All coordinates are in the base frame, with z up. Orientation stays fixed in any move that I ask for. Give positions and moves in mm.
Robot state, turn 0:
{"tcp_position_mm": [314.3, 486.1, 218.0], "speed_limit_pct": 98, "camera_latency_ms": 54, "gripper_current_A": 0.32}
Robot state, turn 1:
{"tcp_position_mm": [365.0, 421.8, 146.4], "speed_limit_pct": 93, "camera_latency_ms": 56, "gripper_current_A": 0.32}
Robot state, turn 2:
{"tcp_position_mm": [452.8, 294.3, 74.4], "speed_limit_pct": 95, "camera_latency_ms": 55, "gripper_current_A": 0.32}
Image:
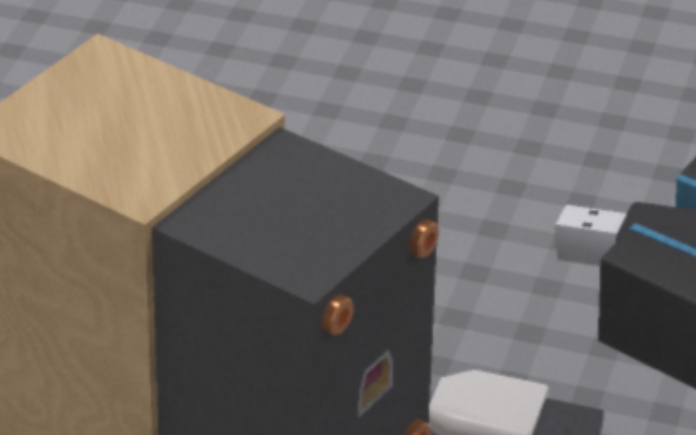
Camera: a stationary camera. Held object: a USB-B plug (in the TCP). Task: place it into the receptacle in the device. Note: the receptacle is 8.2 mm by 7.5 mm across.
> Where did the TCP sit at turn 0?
[314.3, 486.1, 218.0]

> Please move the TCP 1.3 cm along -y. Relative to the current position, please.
[0.0, -13.0, 0.0]

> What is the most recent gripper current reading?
0.32 A
